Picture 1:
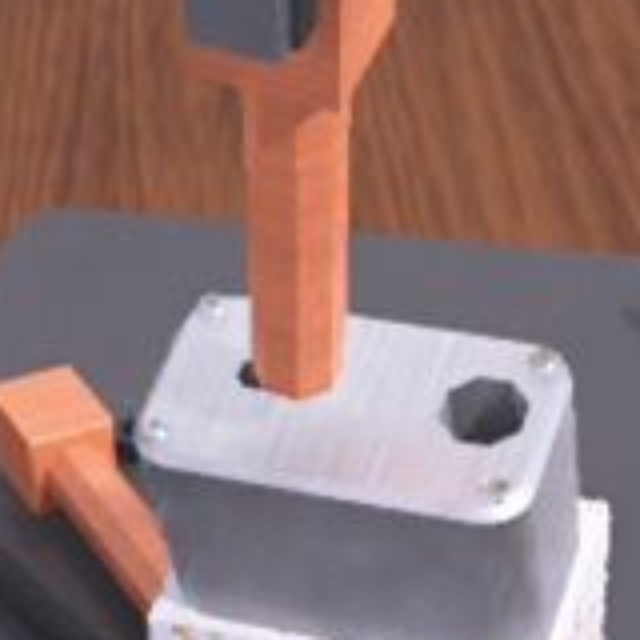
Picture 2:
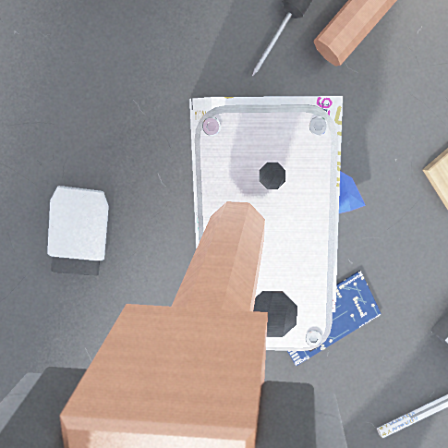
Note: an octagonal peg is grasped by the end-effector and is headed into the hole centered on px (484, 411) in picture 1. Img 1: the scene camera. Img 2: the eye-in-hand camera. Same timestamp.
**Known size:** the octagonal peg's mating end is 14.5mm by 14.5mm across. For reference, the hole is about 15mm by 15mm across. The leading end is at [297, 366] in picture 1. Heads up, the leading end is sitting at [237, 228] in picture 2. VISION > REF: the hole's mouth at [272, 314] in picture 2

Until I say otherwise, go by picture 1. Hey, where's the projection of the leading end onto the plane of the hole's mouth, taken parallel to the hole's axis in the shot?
[309, 419]

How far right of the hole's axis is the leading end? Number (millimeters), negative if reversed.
-30.1

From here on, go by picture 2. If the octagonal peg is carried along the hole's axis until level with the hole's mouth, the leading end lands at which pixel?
[243, 218]

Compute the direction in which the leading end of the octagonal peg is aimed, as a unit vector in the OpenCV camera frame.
[0.05, -0.45, 0.89]

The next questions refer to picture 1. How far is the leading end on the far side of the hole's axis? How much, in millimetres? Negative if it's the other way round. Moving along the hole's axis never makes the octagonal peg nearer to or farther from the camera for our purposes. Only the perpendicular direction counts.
4.4

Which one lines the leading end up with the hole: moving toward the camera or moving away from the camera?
Toward

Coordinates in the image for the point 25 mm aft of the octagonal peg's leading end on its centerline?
[297, 264]

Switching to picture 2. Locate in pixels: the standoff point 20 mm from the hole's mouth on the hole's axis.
[267, 338]

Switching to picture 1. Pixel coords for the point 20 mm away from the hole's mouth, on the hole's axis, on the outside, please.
[475, 333]

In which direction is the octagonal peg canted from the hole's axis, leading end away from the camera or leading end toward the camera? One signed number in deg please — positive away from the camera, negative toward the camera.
1.5

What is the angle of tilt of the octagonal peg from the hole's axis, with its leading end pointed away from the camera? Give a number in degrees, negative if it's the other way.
1.5

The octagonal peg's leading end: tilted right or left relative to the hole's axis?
Left

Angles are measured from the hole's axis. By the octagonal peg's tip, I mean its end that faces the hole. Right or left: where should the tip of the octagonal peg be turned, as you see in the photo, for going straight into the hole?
right

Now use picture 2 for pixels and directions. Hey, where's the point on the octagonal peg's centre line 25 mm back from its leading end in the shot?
[227, 263]

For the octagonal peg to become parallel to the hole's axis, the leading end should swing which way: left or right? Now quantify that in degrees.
4.2° right

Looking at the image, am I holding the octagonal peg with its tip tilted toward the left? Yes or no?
Yes
